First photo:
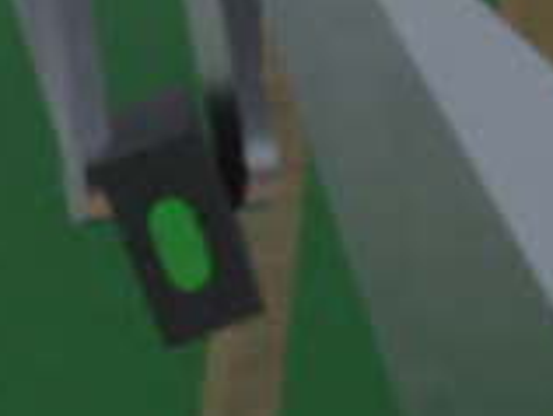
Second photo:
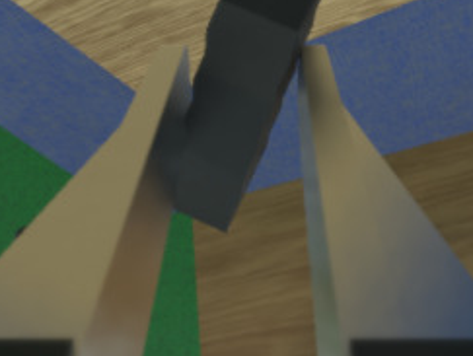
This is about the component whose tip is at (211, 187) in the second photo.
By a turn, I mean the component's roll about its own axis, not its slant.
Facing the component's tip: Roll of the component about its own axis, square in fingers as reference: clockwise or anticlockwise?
anticlockwise
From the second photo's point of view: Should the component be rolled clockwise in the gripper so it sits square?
no
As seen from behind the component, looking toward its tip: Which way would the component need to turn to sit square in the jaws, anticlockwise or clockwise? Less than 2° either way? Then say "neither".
anticlockwise
